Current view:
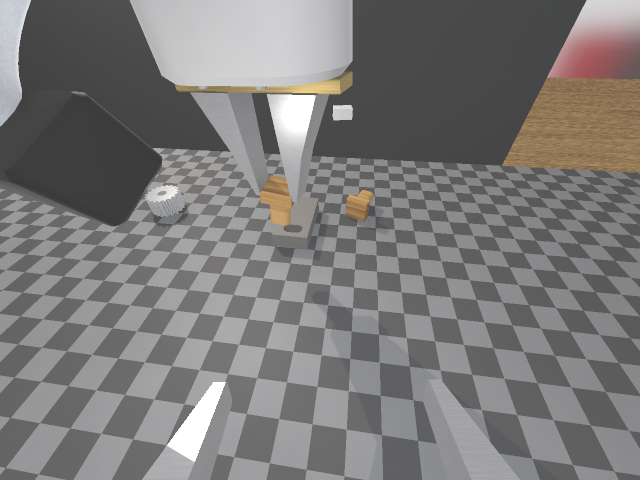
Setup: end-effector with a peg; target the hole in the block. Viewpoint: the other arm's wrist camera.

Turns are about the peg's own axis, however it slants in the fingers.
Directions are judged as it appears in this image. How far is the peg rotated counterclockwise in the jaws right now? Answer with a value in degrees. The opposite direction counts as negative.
13
